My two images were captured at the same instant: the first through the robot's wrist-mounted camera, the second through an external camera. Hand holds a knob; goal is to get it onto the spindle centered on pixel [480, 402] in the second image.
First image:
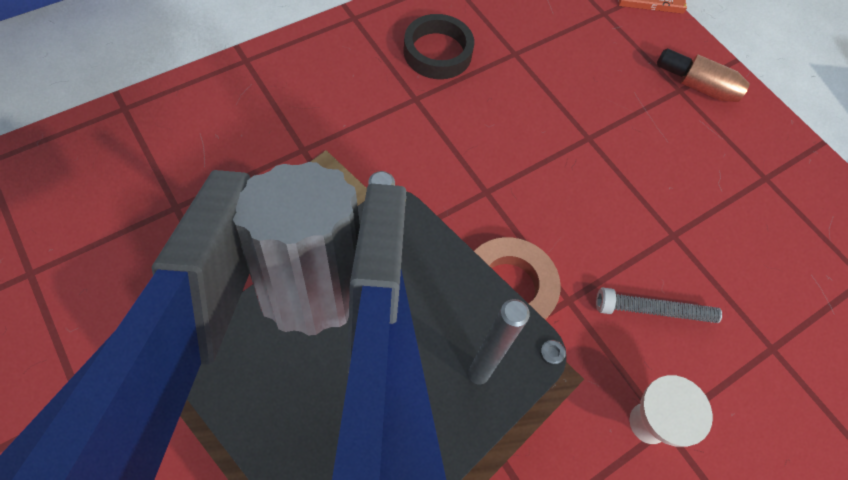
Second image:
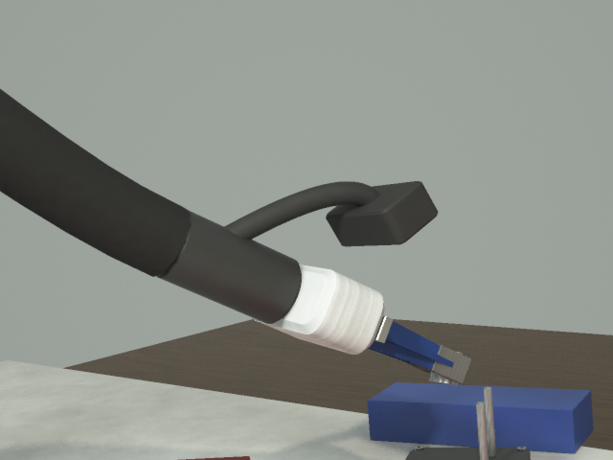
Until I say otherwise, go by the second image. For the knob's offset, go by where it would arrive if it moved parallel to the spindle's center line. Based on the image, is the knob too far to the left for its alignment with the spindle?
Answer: Yes
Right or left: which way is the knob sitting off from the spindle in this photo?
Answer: left
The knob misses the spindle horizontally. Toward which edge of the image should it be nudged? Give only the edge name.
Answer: right
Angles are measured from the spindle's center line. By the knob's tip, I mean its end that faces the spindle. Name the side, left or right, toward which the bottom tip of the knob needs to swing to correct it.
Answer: right
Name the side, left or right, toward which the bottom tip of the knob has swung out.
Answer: left
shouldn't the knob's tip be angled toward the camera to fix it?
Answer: no
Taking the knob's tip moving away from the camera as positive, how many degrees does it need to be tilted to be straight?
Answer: 15°
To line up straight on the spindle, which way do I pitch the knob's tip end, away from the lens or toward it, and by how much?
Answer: Away from the lens, 15°
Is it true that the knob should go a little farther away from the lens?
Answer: No
